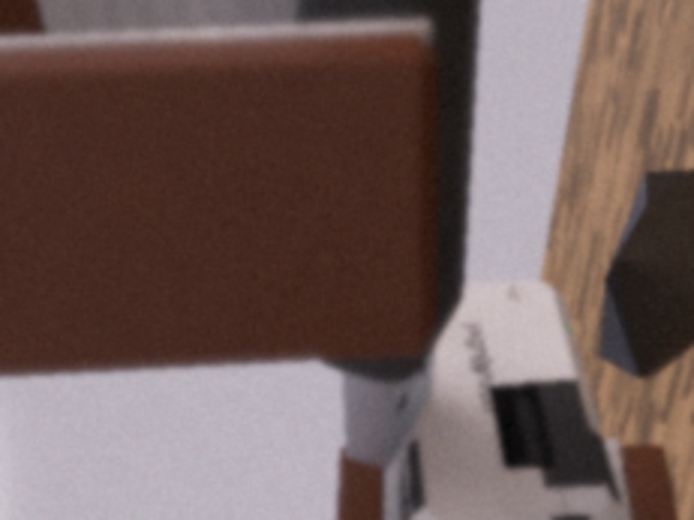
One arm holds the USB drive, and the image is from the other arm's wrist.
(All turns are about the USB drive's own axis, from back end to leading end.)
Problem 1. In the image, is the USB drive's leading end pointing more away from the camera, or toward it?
away

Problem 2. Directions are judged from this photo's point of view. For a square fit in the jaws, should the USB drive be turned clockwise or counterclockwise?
counterclockwise

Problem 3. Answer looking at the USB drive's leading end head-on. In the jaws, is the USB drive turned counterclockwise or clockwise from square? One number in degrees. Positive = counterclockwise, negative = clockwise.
26

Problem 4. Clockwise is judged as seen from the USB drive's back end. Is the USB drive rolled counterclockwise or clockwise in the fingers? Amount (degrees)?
26° clockwise
